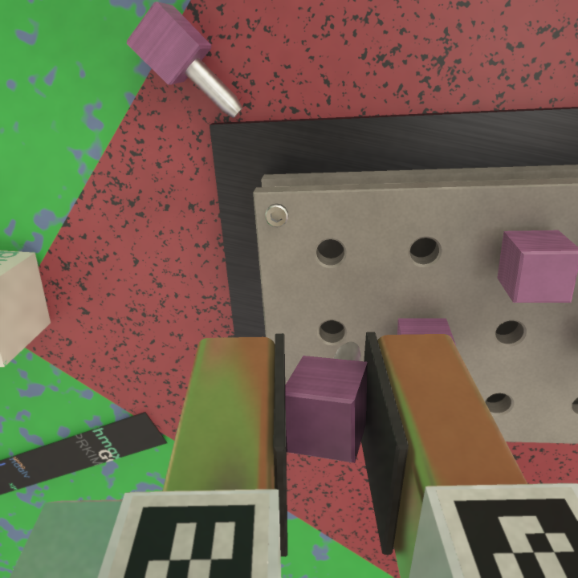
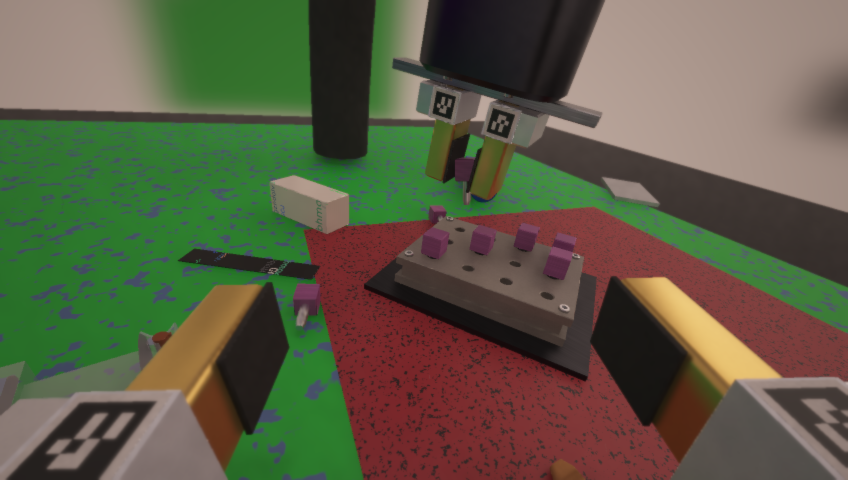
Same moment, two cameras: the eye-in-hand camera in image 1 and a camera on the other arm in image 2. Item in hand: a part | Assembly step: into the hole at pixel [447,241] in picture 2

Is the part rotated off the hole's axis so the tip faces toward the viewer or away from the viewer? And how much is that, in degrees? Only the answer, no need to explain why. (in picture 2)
9° toward
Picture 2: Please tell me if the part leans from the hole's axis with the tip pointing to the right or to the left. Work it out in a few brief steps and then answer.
Tip at [466, 204]
20 mm back along its center line: [467, 173]
If it were straight, that would be at [472, 174]
The difference has a component of 5.0 px to the left
At about 1.6 px/mm, that's 5.0 / 1.6 = 3.1 mm
Its back end leans asin(3.1 / 20) = 9° that way, so its tip points to the right
So: right
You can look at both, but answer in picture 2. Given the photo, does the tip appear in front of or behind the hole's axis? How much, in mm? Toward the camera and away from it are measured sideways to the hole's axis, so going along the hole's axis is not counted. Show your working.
Picture 2: tip at [466, 204], hole at [447, 241]
Picture 1: tip at [351, 349], hole at [331, 332]
Let g be the gap along the axis, d the offset away from picture 2's camera, and s the offset to the right in picture 2
s ≈ 8.0 mm
In picture 2 it looks 25.8 mm out along the axis: 0.89 g + 0.46 d - 0.01 s = 25.8
In picture 1 it looks 3.3 mm out along the axis: 0.52 g - 0.8 d - 0.31 s = 3.3
Solving: g = 24.6 mm, d = 8.7 mm
So: 8.7 mm behind
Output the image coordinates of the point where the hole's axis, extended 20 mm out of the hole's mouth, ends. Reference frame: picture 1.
[329, 377]
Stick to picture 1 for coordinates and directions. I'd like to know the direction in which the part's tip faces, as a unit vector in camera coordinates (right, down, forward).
[0.30, -0.33, 0.89]
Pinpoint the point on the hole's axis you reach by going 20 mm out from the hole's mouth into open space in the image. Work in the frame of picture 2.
[452, 214]
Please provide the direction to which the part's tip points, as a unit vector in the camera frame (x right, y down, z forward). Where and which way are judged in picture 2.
[0.03, 0.94, 0.33]
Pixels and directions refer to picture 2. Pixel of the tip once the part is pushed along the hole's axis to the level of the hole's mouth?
[460, 237]
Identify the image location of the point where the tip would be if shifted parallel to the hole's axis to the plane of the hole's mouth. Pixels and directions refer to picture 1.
[350, 297]
